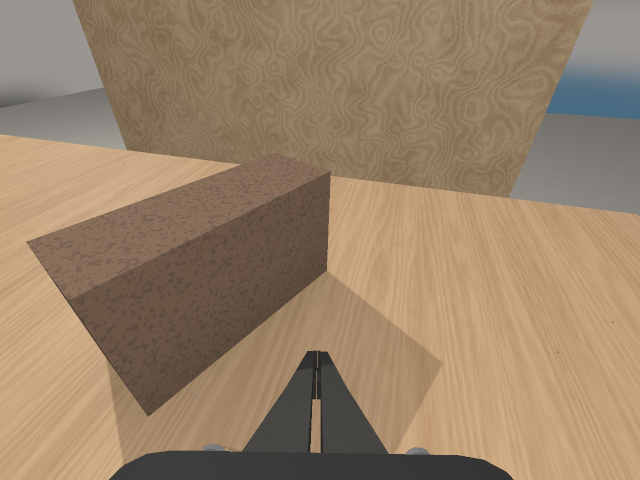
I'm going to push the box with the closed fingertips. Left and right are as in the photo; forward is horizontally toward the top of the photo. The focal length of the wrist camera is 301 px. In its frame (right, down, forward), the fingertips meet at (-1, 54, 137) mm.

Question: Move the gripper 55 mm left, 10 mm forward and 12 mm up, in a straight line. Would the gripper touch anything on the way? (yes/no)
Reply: yes
